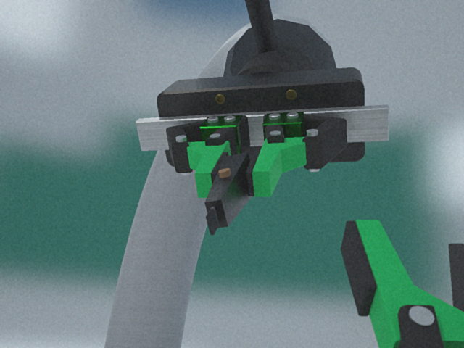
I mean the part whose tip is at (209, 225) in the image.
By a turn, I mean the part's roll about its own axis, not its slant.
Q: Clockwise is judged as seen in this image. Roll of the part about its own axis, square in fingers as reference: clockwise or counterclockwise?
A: Counterclockwise
